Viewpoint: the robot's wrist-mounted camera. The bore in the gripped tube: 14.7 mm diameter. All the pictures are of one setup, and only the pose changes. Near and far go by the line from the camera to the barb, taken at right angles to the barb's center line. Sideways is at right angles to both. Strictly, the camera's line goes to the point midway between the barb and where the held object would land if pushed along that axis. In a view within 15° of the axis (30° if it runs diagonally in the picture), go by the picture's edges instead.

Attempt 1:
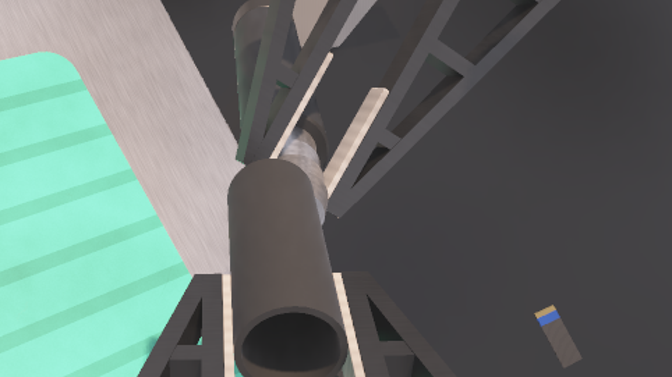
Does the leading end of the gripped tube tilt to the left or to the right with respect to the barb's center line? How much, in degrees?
0°
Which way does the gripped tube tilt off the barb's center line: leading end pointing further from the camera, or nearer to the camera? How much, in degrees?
0°
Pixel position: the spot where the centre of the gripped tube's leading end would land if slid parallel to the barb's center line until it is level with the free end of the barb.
(269, 188)
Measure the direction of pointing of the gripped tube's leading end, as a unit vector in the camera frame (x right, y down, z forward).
[-0.04, -0.58, 0.81]

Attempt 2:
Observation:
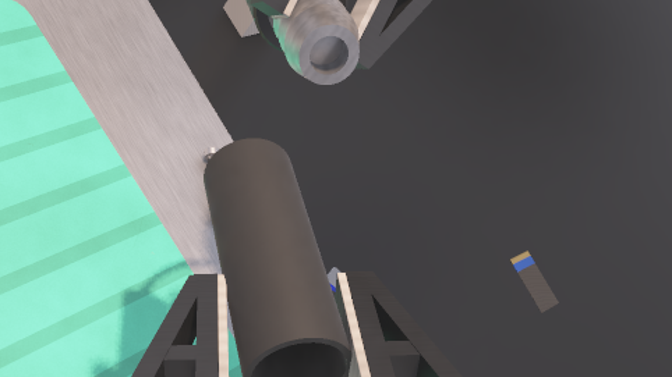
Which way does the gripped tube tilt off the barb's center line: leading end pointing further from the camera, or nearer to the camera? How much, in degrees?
12° nearer
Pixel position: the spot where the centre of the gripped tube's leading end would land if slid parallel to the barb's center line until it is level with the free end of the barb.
(244, 162)
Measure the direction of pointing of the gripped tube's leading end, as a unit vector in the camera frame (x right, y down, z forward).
[-0.16, -0.74, 0.66]

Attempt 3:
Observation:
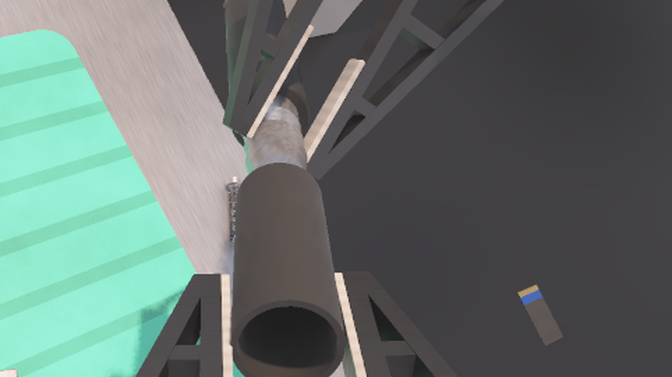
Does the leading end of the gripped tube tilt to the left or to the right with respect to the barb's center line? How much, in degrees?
2° right
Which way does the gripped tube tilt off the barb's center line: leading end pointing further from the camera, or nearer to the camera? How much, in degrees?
4° further
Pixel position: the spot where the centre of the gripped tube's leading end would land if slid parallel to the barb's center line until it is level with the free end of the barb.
(272, 153)
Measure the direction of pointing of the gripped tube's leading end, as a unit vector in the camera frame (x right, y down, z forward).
[0.01, -0.55, 0.84]
